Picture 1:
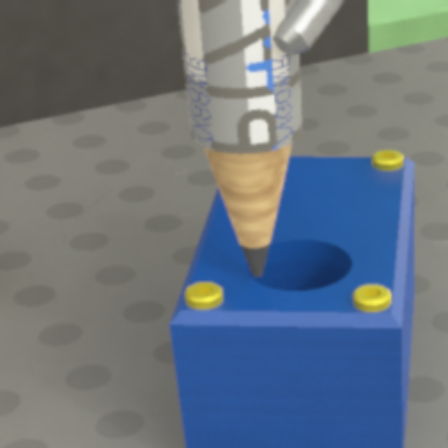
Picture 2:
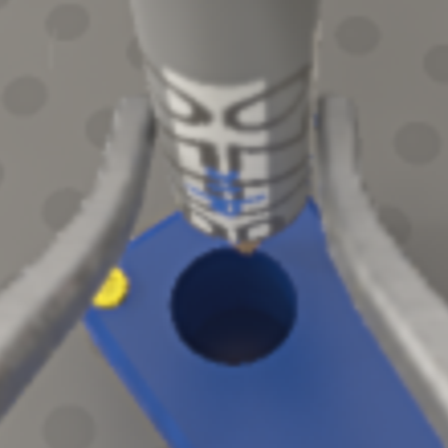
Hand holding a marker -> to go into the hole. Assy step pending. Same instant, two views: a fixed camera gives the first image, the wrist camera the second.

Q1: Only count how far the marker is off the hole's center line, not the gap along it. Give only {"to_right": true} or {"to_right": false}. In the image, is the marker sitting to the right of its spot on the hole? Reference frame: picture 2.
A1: {"to_right": true}
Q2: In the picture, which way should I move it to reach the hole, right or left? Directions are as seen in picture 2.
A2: left
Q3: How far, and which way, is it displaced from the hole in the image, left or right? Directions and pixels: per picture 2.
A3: 3.1 mm right
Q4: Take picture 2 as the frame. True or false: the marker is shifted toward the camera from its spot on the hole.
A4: False
